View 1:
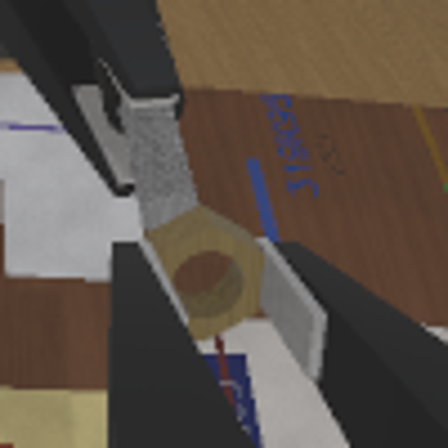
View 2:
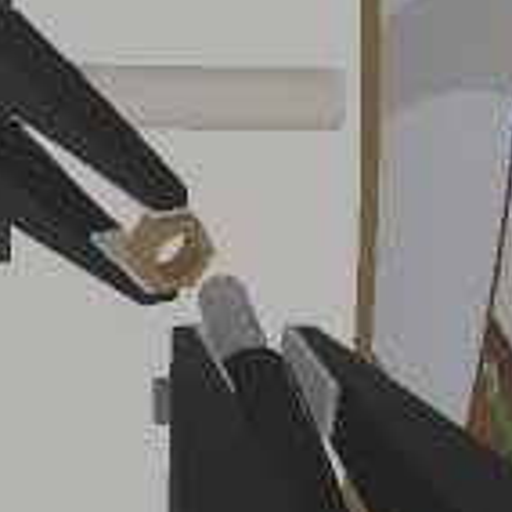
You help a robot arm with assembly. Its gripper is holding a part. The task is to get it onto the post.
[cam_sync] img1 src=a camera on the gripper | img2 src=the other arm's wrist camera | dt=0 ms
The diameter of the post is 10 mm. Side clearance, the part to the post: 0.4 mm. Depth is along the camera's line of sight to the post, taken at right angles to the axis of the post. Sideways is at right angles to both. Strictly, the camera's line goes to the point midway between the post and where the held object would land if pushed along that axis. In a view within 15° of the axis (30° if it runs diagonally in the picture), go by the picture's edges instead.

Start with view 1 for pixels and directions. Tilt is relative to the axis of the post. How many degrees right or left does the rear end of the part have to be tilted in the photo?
6° left.
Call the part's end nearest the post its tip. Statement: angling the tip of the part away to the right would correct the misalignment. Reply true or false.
true
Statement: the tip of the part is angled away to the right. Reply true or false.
false
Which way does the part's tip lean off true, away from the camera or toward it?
Away
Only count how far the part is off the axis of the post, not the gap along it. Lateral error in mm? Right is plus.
2.1 mm
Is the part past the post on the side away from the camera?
No
